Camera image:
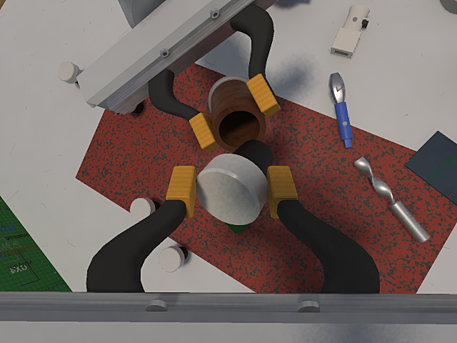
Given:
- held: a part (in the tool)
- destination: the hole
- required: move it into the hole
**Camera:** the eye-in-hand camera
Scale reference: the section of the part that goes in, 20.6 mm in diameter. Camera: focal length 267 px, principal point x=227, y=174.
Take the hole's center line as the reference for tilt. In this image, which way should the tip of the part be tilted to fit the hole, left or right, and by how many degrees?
Left, 30 degrees
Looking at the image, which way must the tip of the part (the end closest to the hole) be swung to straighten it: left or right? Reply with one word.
left
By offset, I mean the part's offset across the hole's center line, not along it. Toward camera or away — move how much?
7.9 mm toward the camera.
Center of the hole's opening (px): x=239, y=129
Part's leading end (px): x=256, y=155
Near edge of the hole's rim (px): x=234, y=111
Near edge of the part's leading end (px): x=254, y=139
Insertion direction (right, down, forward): [-0.07, -0.62, 0.78]
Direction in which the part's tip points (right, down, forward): [0.45, -0.57, 0.69]
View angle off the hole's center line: 30°
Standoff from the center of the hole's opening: 14.4 mm
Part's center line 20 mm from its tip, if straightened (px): x=264, y=182
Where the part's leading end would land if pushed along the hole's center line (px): x=252, y=140
